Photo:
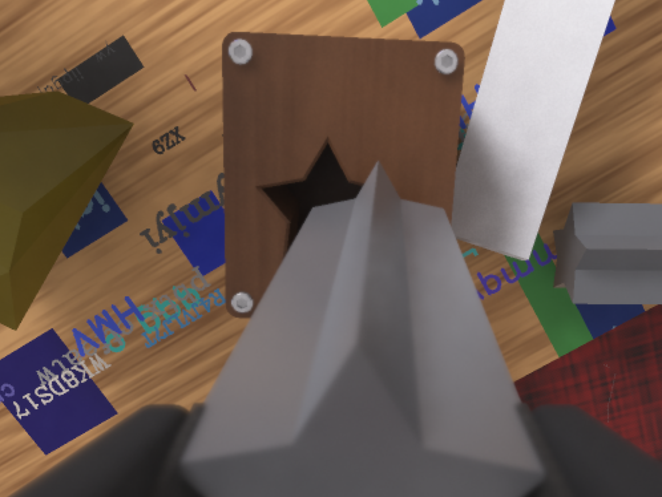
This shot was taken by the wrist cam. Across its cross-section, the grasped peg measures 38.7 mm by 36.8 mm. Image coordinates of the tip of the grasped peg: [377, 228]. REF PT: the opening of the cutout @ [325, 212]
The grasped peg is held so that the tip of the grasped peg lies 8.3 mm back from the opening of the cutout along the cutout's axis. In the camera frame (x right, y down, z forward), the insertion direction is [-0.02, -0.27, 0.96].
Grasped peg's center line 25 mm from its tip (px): [376, 251]
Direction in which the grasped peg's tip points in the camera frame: [0.04, -0.34, 0.94]
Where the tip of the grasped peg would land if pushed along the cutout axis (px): [376, 224]
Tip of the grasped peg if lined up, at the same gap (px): [325, 216]
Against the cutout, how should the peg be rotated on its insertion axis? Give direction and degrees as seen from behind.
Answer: Clockwise 2°
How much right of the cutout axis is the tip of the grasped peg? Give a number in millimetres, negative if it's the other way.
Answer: +16
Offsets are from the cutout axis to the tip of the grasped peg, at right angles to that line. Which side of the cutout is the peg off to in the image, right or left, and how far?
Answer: Right, 16 mm
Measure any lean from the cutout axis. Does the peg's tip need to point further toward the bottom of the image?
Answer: Yes
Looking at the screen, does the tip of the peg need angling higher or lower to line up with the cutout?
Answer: Lower
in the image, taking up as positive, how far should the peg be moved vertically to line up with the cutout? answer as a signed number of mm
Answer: +4 mm
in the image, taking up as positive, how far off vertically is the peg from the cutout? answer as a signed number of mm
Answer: -4 mm
